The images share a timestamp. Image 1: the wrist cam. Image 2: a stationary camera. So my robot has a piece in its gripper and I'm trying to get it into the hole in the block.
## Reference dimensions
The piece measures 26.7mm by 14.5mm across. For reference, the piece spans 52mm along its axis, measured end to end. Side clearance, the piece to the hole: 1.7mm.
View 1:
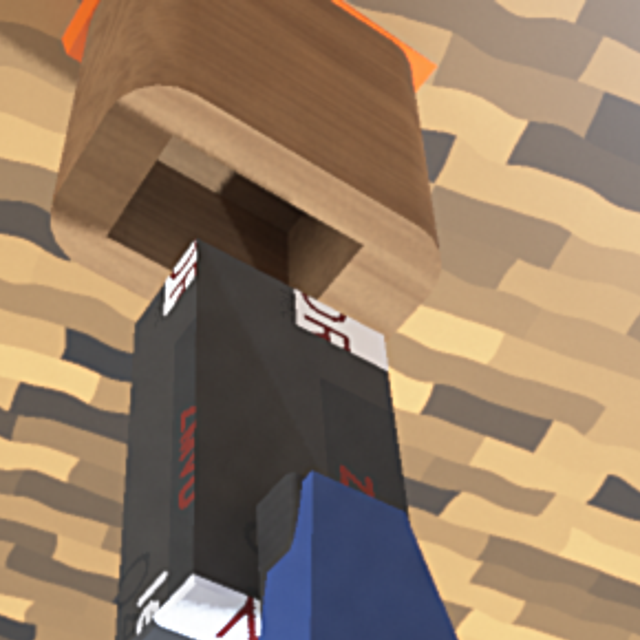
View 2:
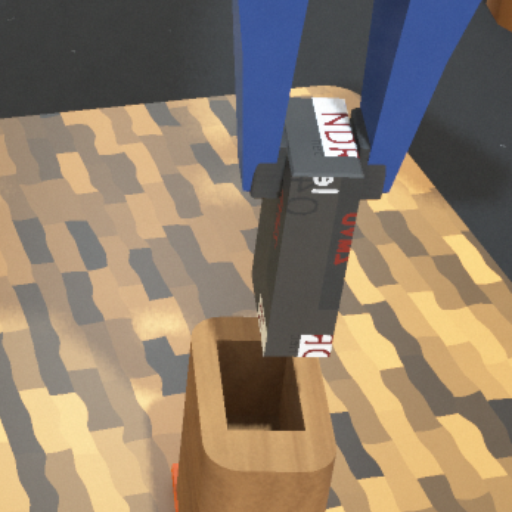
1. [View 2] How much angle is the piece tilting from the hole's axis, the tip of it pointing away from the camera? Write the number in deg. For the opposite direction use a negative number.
2
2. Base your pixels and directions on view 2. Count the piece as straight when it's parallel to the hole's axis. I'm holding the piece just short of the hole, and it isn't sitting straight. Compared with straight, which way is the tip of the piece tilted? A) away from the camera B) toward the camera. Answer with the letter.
A
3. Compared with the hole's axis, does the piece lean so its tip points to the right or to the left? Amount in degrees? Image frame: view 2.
1° left
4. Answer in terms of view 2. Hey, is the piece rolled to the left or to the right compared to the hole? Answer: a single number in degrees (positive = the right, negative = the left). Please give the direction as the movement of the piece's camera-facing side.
0
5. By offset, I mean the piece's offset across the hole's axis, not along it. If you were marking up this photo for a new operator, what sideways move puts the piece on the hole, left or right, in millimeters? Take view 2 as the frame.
Left, 4.5 mm
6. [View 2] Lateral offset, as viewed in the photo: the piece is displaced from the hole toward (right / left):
Right
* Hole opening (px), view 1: (234, 240)
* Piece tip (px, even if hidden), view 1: (259, 327)
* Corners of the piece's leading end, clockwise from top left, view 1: (198, 240), (377, 333), (313, 403), (140, 320)
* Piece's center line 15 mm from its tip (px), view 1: (262, 409)
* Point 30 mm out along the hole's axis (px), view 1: (229, 383)
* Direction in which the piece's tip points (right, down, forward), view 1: [0.00, -0.74, 0.68]
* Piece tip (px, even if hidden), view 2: (289, 316)
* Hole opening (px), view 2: (259, 384)
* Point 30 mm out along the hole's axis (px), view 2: (272, 287)
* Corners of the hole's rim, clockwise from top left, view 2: (216, 340), (289, 341), (305, 430), (227, 430)
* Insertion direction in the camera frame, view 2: [-0.02, 0.80, 0.60]
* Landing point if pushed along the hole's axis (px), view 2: (278, 388)
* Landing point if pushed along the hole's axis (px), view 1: (260, 222)
